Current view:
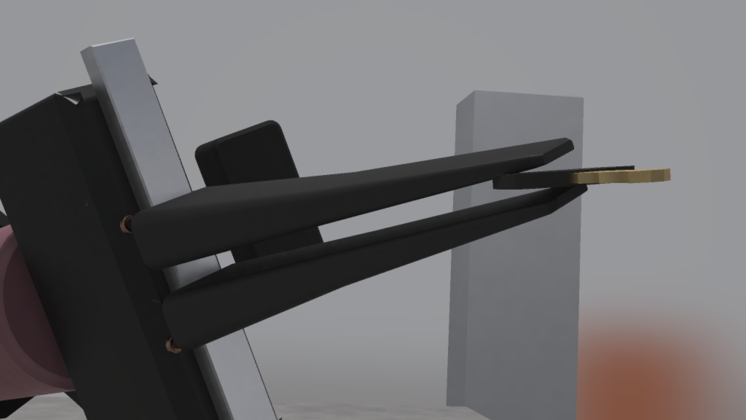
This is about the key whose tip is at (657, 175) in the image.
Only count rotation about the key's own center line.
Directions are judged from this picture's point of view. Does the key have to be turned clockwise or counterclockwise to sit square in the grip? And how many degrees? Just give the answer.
16 deg counterclockwise
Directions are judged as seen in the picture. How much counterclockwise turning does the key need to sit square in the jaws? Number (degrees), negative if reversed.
16
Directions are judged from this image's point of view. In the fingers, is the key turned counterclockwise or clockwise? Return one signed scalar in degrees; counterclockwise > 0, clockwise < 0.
-16
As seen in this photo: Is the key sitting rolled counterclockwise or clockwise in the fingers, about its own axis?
Clockwise
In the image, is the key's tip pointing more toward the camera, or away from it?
Toward
